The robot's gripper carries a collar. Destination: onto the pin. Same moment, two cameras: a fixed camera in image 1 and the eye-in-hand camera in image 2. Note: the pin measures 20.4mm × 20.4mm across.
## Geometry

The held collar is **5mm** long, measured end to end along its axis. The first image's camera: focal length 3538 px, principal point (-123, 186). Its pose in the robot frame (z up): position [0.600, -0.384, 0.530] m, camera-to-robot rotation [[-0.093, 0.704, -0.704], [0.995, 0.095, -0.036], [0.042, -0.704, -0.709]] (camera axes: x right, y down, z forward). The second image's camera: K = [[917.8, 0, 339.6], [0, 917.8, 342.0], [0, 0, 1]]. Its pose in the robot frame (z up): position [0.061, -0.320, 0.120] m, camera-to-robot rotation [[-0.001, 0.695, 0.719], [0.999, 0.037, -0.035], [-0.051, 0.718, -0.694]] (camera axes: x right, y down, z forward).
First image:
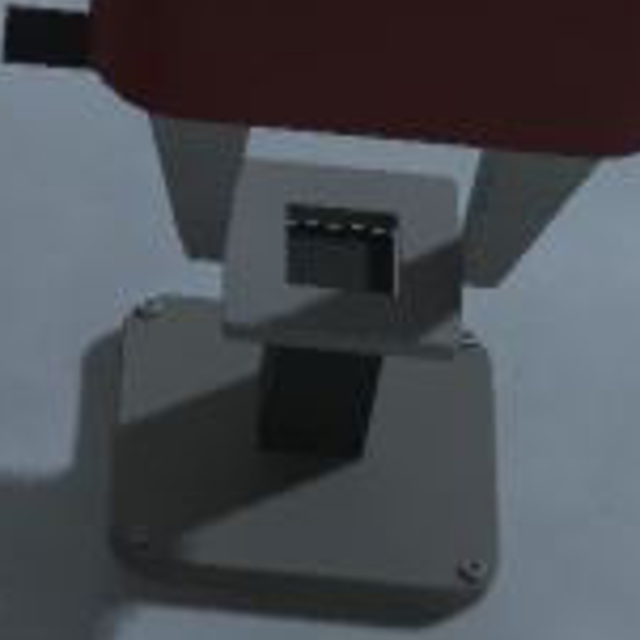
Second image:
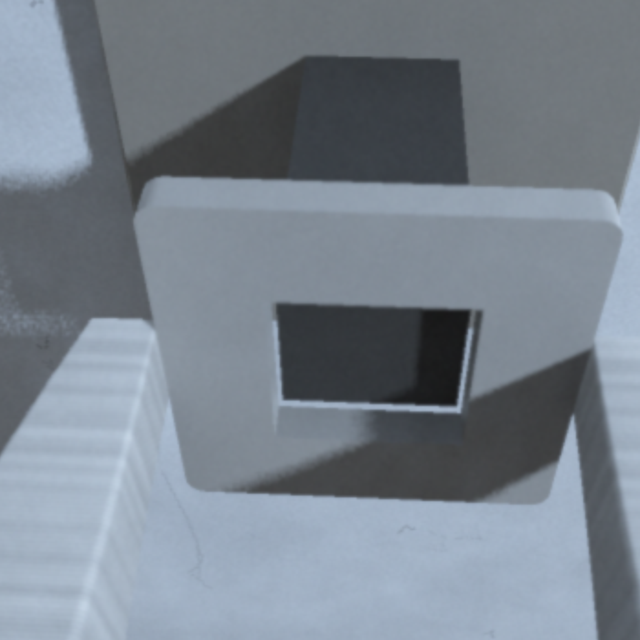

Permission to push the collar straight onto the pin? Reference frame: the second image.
Yes. It's lined up and straight, so guide it straight on.
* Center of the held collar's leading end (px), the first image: (339, 265)
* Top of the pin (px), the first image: (339, 265)
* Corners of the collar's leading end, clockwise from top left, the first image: (225, 172), (453, 194), (458, 363), (220, 340)
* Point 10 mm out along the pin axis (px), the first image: (346, 228)
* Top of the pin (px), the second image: (371, 342)
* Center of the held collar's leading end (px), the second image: (371, 346)
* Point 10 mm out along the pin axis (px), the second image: (369, 413)
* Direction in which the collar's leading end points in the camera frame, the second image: [0.05, -0.72, 0.69]
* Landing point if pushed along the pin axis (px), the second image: (371, 345)
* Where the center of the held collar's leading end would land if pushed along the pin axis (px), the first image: (339, 266)
